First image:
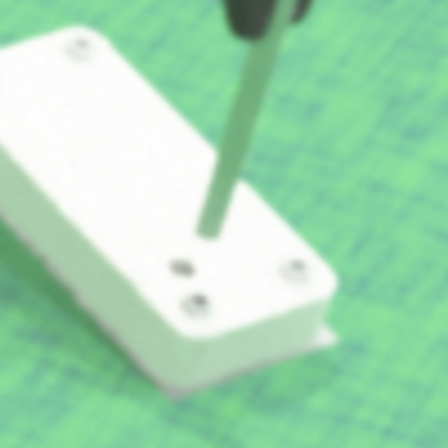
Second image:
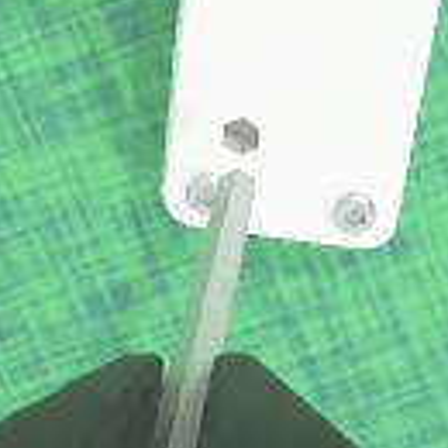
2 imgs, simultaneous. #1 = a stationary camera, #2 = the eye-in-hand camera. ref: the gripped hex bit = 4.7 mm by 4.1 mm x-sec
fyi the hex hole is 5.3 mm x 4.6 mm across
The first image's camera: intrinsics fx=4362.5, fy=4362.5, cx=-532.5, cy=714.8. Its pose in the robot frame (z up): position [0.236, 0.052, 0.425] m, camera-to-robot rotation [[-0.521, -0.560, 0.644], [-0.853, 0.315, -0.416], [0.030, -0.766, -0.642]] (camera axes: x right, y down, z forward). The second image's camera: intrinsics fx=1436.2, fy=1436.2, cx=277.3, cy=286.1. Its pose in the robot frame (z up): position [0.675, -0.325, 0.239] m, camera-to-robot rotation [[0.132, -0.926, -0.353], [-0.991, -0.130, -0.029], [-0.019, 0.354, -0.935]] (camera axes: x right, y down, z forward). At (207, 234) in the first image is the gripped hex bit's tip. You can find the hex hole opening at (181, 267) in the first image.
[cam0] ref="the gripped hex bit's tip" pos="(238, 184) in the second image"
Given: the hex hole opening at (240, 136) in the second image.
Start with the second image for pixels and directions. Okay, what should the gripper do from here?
Tilt the gripped hex bit's tail end 2° right, pivoting on its tip. Turn it 7° clockwise, as seen from its tail end. Shift the gripped hex bit 1 mm left and 2 mm closer to the camera. Then push it straight in.
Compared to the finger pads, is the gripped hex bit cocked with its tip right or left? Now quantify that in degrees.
Right, 5°
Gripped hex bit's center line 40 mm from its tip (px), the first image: (272, 25)
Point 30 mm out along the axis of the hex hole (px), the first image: (232, 110)
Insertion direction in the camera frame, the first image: [-0.12, 0.66, 0.74]
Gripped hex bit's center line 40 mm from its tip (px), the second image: (191, 379)
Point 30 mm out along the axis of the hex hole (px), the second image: (222, 256)
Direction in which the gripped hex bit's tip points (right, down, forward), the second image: [0.09, -0.52, 0.85]
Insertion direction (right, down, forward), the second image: [0.04, -0.50, 0.86]
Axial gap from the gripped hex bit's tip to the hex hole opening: 8 mm
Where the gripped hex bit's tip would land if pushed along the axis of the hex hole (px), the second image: (242, 154)
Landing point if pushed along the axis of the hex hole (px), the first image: (193, 276)
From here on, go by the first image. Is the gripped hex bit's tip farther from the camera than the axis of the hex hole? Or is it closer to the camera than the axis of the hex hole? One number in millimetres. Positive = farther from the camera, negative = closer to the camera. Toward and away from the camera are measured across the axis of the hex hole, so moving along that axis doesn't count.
-1
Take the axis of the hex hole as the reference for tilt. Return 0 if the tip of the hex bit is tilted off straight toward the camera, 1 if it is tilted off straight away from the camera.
1
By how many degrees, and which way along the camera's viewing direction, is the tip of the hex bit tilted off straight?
3° away from the camera
